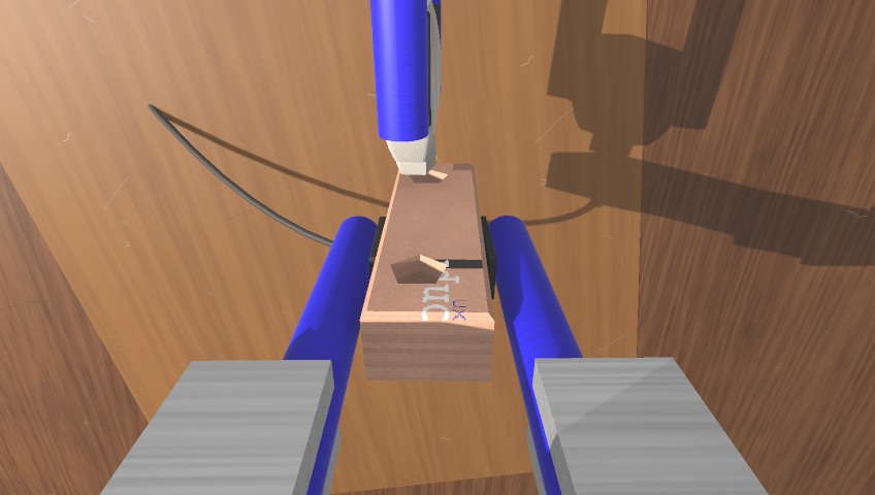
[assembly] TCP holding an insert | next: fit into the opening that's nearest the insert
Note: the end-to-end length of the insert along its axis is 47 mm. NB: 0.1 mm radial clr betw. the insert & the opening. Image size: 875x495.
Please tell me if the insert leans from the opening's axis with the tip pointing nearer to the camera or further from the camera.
further
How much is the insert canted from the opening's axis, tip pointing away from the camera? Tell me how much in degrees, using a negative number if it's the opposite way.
5
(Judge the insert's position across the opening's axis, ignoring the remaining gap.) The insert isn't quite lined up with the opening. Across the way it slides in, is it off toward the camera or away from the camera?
toward
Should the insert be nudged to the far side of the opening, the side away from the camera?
Yes
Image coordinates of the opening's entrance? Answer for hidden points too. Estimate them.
(427, 176)
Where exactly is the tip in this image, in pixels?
(415, 167)
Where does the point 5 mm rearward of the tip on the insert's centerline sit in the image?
(414, 152)
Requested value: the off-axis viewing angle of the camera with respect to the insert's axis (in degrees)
65
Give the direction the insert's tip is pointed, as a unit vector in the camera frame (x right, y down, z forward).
[0.00, 0.82, 0.57]
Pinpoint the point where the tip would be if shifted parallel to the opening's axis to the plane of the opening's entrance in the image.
(415, 180)
